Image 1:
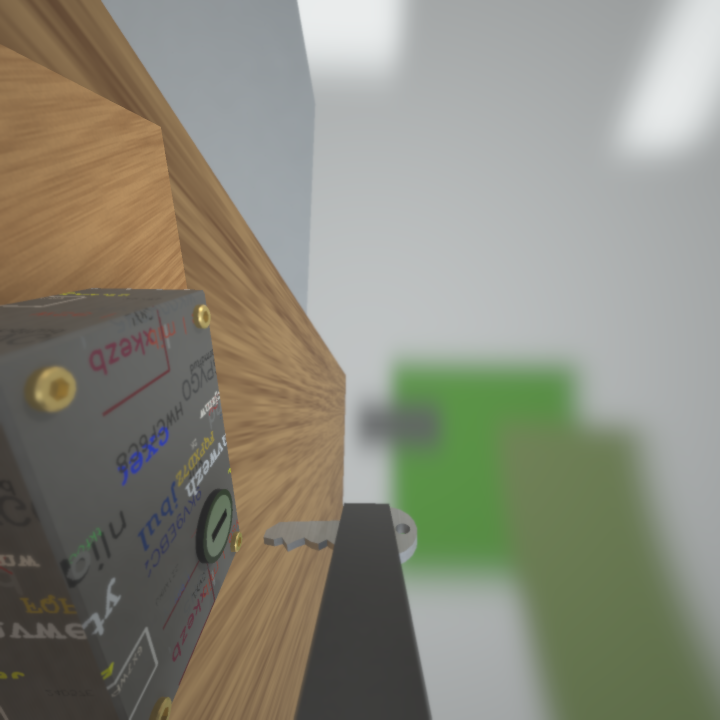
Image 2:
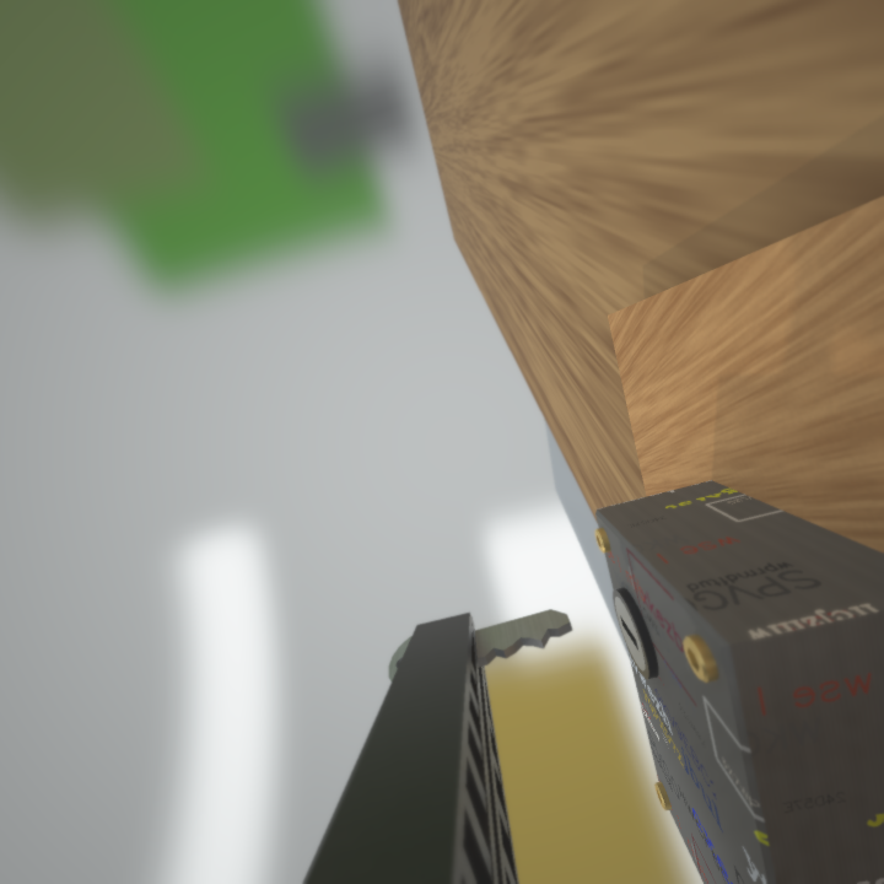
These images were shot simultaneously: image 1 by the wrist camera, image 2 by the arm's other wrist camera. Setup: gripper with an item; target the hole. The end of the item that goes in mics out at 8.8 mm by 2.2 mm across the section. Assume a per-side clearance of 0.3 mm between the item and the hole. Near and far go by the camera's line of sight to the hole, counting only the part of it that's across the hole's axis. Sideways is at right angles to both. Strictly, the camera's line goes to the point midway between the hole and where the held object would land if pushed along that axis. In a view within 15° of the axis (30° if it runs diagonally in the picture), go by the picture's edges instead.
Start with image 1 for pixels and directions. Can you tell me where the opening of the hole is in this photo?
(219, 524)

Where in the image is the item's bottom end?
(265, 536)

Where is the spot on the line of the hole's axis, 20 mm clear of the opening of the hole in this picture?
(295, 525)

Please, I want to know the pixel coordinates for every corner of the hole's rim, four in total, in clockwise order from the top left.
(225, 507), (227, 515), (212, 543), (211, 534)

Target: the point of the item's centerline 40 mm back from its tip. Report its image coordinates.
(412, 533)

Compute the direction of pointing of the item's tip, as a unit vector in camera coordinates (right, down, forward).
[-1.00, 0.03, 0.02]

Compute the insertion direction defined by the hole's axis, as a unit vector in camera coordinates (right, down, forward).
[-1.00, -0.02, 0.00]

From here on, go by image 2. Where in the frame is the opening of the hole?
(629, 632)

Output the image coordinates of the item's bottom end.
(570, 621)

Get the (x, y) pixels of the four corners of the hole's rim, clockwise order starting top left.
(620, 614), (636, 640), (639, 652), (622, 625)

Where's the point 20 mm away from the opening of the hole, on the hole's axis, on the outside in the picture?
(537, 653)

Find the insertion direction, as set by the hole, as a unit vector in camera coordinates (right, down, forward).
[0.96, -0.26, -0.07]

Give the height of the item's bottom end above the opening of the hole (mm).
11 mm

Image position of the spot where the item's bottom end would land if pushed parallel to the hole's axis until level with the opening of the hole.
(623, 609)

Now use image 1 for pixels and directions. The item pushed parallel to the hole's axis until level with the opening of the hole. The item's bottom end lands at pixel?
(223, 536)

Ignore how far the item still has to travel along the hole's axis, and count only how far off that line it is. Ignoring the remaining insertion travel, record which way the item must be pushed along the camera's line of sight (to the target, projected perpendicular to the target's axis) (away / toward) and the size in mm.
Toward, 4 mm

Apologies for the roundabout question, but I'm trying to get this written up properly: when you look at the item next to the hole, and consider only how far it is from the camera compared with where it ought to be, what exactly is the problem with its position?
It's too far from the camera

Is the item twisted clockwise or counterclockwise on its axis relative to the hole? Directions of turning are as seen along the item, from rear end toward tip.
Clockwise

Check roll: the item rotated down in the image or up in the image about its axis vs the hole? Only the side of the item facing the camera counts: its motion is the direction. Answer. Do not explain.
Up

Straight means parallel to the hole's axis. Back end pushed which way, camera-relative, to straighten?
Away from the camera.

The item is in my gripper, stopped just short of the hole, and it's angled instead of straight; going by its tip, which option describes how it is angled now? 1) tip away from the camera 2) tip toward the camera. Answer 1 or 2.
1

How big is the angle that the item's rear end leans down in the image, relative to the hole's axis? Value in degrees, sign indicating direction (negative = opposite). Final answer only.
-2

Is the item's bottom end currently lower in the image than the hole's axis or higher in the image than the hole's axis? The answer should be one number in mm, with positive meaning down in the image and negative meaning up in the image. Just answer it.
3

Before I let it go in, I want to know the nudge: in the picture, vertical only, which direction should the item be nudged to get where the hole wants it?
Up

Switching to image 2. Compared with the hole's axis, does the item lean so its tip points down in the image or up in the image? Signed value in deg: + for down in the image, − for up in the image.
-2
